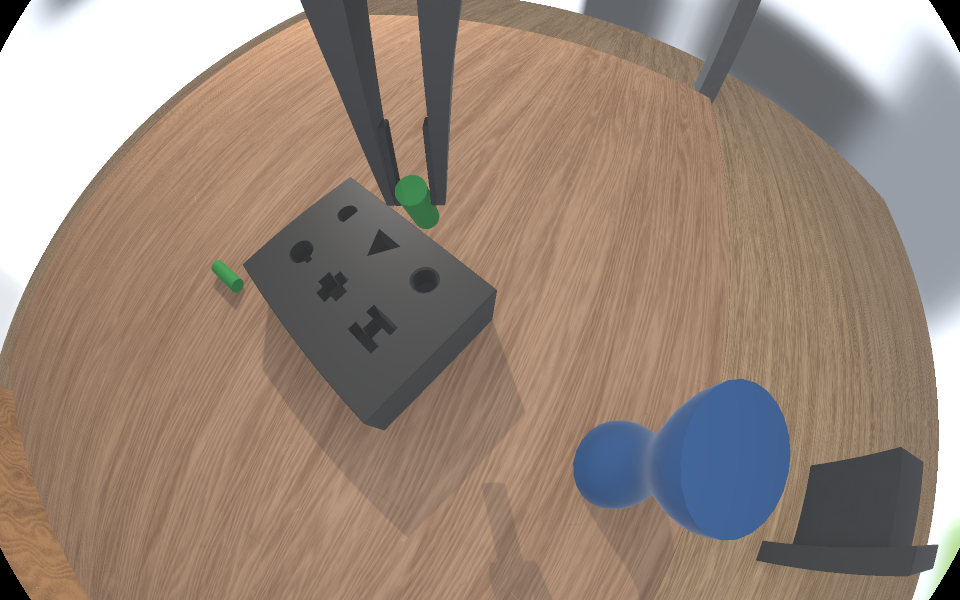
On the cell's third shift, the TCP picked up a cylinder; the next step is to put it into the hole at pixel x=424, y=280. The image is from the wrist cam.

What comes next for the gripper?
Swing the cylinder's upper end 7° to the right and 24° away from the viewer, pivoting on its tip. Shift the cylinder 6.4 mm to the left and 10.5 mm toward the viewer. Then guide it straight in.
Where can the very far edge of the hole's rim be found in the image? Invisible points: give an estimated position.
[422, 268]
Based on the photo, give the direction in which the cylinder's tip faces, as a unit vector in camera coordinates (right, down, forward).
[0.00, 0.02, 1.00]
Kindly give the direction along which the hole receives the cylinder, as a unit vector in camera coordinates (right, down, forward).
[-0.03, 0.44, 0.90]
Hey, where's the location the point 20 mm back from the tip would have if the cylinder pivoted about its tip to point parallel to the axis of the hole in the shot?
[422, 184]
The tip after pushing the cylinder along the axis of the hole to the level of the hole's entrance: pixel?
[433, 260]
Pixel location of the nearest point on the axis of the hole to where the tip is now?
[415, 238]
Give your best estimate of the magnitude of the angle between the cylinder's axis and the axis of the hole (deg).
25
